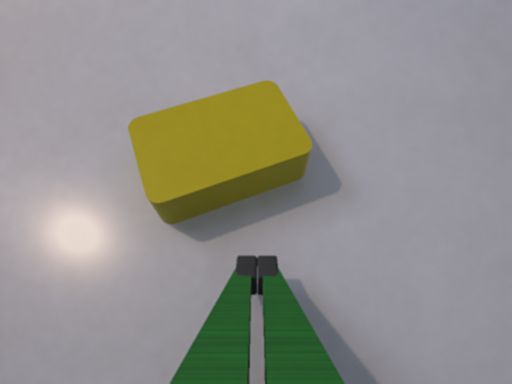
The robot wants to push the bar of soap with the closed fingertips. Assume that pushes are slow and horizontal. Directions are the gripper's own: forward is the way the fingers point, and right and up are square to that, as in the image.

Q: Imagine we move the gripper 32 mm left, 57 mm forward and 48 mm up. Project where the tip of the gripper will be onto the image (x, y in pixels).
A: (203, 140)

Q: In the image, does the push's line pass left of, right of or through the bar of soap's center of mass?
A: Left of it

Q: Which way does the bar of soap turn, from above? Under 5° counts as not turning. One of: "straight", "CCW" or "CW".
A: CW
